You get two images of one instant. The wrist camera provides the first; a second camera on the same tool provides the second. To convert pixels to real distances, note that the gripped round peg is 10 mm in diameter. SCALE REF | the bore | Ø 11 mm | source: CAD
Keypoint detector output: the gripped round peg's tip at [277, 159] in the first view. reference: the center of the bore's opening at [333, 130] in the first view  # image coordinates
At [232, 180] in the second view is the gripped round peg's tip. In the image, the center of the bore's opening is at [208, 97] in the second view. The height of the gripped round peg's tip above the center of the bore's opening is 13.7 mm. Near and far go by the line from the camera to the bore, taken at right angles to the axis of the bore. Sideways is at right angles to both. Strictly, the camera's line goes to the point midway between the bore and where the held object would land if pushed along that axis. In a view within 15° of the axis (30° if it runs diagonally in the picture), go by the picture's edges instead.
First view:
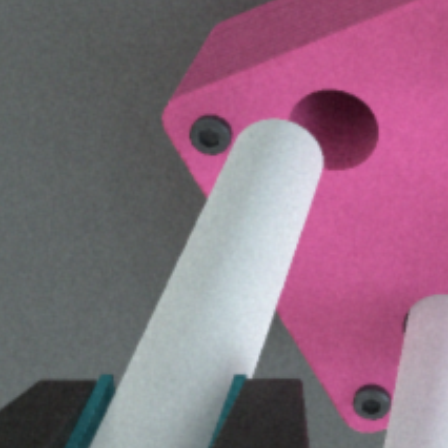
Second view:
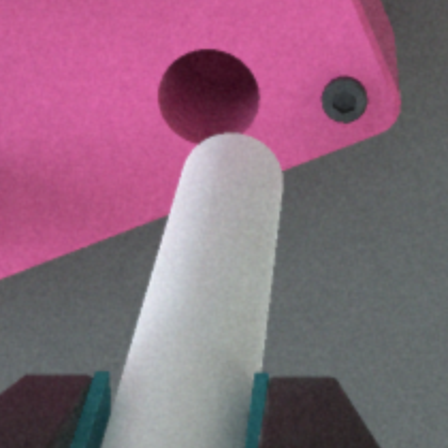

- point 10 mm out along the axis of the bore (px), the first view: [319, 171]
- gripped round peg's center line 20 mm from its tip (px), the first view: [237, 259]
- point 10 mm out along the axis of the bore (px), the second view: [198, 132]
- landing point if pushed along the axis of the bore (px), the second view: [242, 129]
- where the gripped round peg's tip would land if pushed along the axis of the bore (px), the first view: [300, 103]
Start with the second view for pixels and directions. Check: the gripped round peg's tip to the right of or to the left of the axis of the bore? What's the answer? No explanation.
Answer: right
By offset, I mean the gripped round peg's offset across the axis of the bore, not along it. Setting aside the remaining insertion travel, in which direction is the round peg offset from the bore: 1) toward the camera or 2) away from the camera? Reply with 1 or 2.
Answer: 2
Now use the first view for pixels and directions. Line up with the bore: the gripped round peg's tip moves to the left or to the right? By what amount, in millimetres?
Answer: right, 4.8 mm
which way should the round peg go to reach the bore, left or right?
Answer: right
